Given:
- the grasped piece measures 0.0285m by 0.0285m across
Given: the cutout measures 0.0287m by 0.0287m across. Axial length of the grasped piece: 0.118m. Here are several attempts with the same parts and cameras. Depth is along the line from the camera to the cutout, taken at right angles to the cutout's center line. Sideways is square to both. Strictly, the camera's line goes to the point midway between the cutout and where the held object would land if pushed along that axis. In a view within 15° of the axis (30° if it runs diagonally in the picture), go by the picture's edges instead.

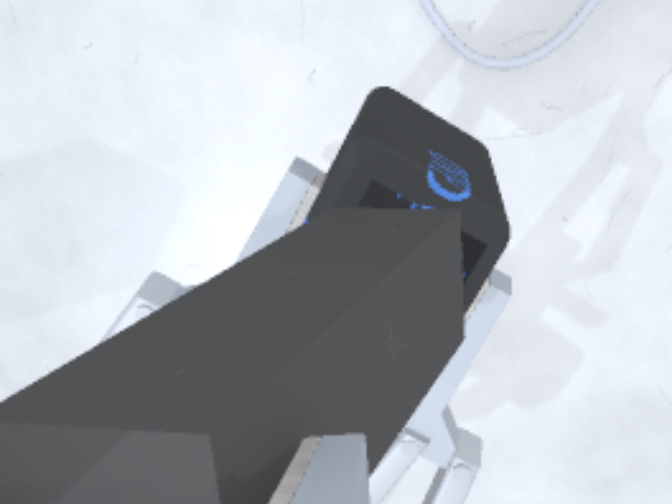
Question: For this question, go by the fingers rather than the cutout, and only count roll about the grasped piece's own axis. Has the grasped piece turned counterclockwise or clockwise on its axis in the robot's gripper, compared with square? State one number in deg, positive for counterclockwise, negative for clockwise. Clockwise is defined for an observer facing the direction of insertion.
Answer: -0.2

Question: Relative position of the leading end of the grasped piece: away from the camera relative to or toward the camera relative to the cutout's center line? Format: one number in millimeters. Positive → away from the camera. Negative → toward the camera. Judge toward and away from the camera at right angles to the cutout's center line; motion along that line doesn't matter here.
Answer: 0.0

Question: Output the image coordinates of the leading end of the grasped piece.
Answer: (399, 273)

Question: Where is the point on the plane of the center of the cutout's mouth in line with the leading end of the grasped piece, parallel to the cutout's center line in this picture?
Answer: (399, 268)

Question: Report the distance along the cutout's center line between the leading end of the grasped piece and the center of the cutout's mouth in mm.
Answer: 4.3 mm

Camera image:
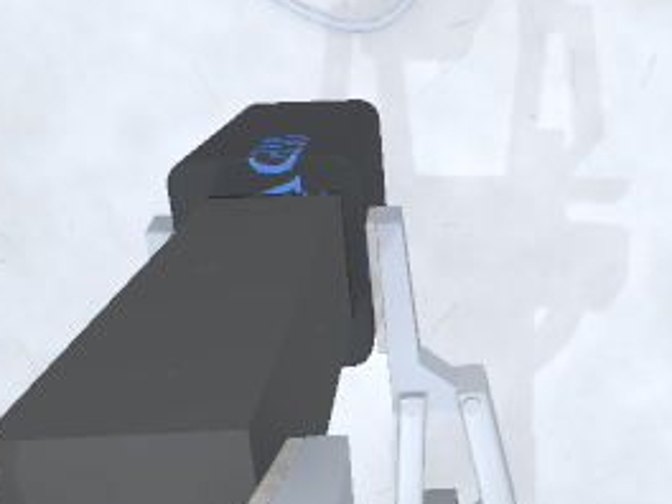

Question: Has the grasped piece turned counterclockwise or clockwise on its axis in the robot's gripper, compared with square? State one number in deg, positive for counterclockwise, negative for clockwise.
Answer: 0.0

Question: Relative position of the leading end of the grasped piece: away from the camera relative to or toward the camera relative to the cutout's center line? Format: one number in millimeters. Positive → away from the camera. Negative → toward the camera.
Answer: 0.0

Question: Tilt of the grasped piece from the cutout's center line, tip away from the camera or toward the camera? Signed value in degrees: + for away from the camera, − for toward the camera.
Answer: 0.0

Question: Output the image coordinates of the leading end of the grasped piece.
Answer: (281, 262)

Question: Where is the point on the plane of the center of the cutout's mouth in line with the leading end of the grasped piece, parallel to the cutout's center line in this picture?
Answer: (282, 258)

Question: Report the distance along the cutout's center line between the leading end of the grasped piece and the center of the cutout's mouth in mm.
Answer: 2.5 mm

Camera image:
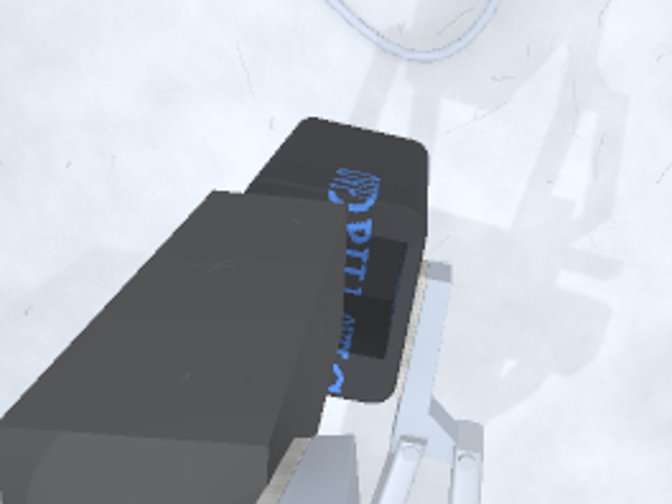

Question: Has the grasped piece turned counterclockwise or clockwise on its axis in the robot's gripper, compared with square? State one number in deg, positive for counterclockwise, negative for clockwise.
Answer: -8.0

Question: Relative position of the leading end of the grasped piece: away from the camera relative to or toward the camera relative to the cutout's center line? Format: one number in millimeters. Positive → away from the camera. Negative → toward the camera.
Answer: -3.2

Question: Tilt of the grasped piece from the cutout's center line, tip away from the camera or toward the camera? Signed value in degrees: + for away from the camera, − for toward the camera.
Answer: 0.0

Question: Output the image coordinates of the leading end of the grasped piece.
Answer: (279, 261)

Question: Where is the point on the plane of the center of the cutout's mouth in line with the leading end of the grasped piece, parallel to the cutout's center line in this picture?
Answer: (283, 254)

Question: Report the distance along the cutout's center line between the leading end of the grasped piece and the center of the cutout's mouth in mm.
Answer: 5.9 mm

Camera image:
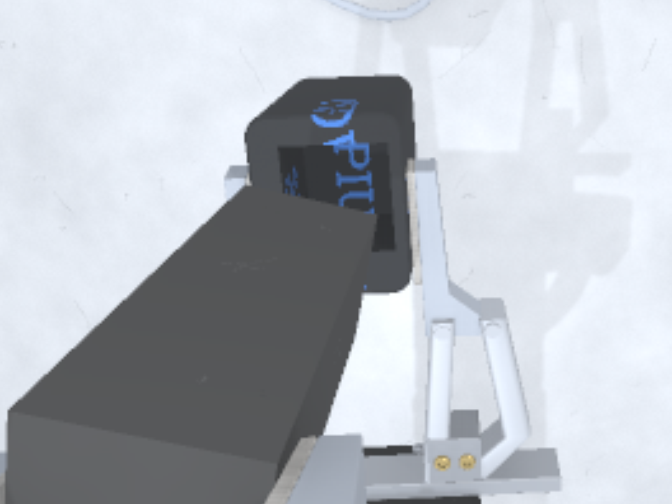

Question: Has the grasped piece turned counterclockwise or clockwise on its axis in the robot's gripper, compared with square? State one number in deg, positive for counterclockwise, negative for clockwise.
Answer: -14.8

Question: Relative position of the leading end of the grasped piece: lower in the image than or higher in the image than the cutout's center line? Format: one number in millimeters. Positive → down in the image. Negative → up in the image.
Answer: 2.1

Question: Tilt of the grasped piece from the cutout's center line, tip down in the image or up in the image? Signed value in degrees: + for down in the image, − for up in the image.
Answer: 0.2

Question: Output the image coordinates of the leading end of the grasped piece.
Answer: (302, 263)

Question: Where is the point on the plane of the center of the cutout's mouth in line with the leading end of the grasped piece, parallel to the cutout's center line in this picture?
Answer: (327, 207)

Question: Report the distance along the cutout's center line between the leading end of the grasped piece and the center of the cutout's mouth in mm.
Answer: Hard to tell when looking along the axis: roughly 31 to 60 mm. A look from the side would help.

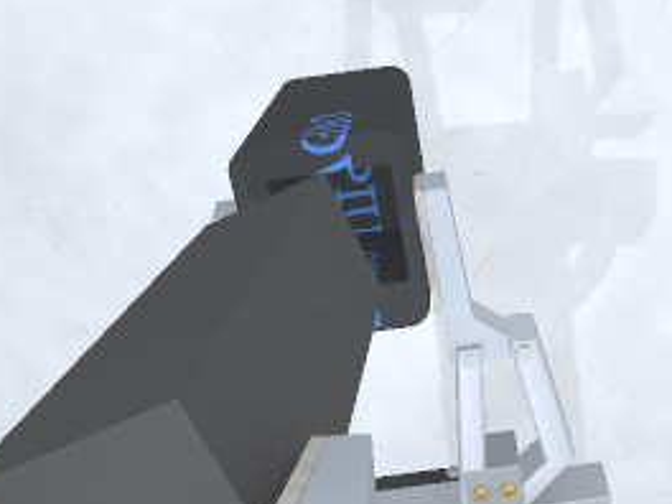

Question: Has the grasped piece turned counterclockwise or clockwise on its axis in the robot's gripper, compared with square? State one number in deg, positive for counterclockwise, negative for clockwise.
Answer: 21.5

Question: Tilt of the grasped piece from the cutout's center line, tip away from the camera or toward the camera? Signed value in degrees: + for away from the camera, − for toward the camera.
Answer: 2.1

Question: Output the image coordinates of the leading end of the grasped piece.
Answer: (296, 258)

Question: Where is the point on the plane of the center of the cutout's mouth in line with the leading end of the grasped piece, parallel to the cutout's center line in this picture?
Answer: (305, 230)

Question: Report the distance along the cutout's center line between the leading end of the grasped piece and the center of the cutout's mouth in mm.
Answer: 20.4 mm

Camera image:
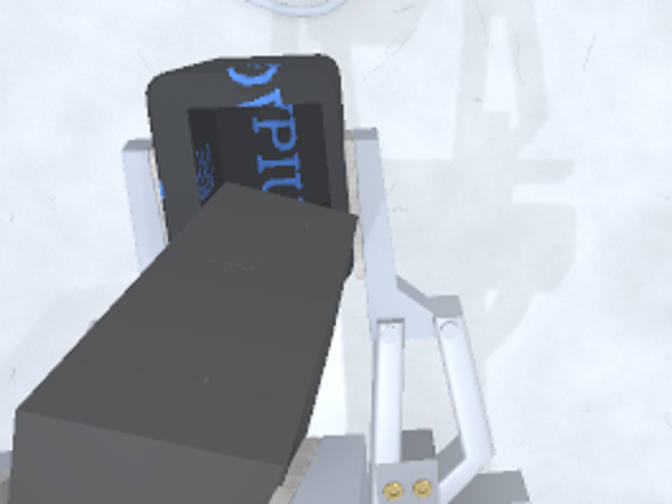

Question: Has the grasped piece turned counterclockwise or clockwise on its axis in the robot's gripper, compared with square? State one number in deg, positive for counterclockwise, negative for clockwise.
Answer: -16.9

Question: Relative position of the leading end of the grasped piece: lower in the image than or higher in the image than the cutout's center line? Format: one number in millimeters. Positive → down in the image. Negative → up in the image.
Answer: 17.4

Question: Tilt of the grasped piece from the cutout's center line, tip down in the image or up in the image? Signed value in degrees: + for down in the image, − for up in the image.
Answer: -3.2

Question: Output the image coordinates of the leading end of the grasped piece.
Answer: (281, 262)

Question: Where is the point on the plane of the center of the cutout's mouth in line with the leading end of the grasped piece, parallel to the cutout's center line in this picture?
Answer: (284, 251)

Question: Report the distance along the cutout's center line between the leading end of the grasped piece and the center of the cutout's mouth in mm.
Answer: Hard to tell when looking along the axis: roughly 0 to 17 mm. A look from the side would help.

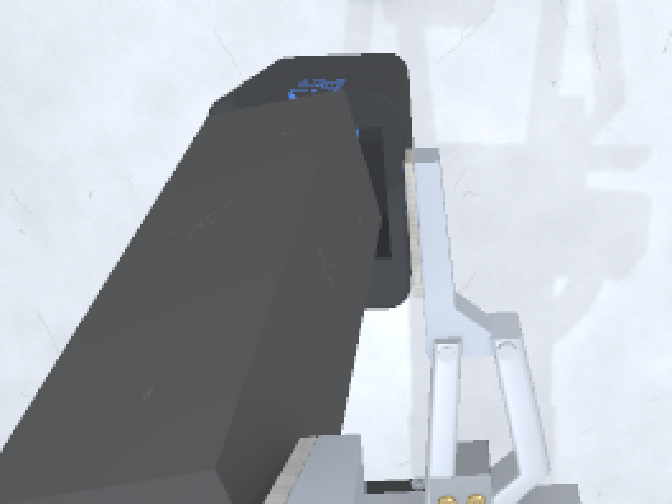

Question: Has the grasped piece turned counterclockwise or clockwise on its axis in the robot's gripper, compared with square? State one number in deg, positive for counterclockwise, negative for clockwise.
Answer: 10.4

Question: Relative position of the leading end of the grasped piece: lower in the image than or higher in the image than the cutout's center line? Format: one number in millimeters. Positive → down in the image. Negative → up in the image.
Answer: -8.1

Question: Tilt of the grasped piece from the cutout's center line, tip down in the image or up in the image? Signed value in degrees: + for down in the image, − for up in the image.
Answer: -12.1

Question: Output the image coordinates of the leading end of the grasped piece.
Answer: (297, 169)

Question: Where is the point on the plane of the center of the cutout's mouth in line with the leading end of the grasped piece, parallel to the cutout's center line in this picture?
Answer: (303, 160)

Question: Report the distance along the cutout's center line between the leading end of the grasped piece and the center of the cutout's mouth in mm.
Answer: Hard to tell when looking along the axis: roughly 0 to 16 mm. A look from the side would help.

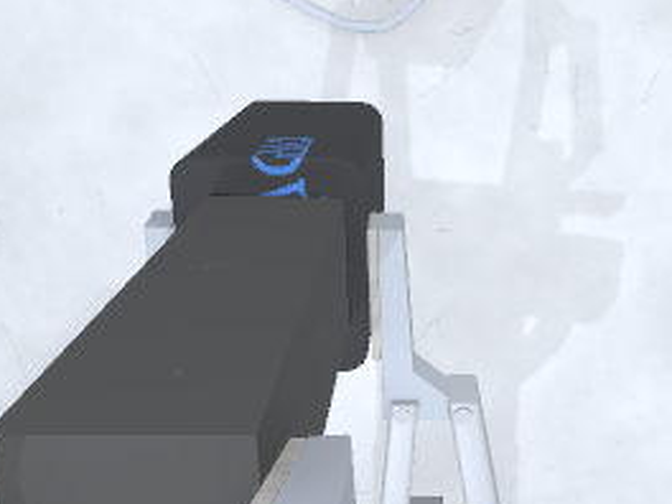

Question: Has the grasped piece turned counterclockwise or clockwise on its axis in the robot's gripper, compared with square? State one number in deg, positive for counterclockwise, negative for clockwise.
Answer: -3.1

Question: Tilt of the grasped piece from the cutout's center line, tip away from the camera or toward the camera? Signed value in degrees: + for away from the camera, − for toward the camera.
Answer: 0.0

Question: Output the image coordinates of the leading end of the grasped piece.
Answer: (281, 262)

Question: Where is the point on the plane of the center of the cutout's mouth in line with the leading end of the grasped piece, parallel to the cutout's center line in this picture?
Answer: (282, 260)

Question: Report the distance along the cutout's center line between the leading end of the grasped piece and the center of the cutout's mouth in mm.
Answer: 1.3 mm
